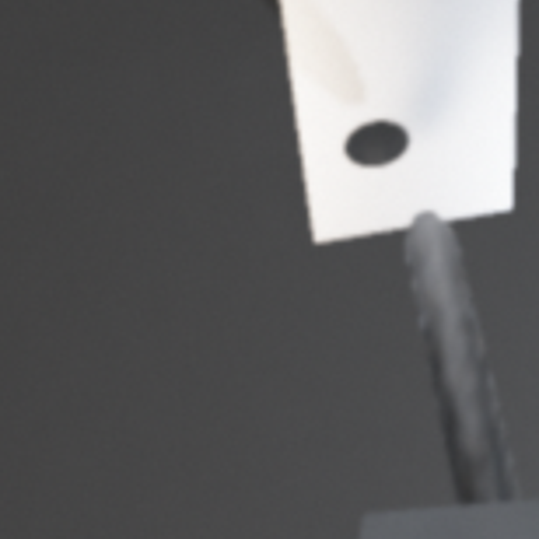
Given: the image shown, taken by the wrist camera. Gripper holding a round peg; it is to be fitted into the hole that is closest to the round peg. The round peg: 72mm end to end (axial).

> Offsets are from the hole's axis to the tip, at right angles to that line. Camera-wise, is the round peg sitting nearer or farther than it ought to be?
farther
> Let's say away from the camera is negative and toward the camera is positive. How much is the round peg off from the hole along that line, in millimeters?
-6.6 mm
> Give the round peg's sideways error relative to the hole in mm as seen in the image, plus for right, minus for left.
+3.9 mm
